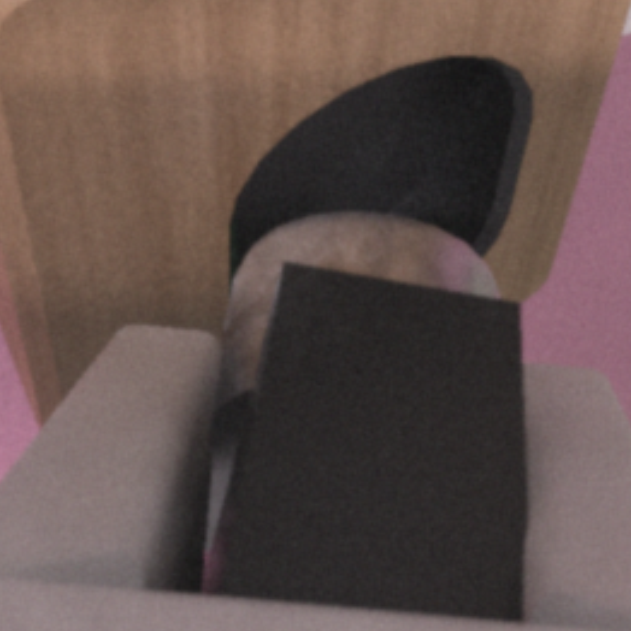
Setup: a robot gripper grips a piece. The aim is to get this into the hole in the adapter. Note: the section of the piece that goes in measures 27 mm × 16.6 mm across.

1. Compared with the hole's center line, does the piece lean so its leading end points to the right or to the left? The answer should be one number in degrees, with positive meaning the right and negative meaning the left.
28
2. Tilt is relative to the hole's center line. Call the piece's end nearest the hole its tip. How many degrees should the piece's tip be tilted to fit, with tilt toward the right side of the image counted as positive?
-28°
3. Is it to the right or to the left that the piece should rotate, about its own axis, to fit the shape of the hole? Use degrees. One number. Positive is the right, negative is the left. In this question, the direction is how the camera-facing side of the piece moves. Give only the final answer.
-8
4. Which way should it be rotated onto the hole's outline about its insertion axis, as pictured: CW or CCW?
CCW
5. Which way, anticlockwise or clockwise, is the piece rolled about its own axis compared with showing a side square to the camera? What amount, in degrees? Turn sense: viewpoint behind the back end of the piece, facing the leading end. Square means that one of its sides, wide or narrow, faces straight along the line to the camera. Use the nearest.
7° clockwise
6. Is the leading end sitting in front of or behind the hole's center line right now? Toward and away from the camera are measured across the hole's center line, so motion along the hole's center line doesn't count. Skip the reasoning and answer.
In front
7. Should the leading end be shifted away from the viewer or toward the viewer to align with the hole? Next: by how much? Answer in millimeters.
1.7 mm away
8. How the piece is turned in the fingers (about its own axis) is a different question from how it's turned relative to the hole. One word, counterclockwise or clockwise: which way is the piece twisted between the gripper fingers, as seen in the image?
clockwise
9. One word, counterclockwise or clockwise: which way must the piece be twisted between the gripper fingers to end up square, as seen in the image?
counterclockwise
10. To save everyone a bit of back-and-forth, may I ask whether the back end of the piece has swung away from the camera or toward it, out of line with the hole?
Toward
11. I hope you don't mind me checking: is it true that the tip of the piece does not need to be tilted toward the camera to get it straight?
No
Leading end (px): (354, 331)
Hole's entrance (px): (381, 220)
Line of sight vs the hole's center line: 61°
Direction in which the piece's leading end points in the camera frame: [0.05, -0.74, 0.68]
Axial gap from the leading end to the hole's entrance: 7.0 mm
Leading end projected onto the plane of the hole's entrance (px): (308, 247)
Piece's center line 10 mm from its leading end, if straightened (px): (424, 463)
